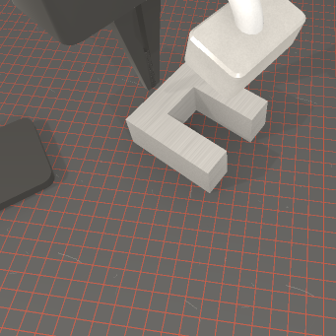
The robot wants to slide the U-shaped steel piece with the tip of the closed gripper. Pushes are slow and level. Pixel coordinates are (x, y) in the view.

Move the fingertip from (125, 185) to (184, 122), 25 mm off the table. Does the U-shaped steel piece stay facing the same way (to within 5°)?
Yes.
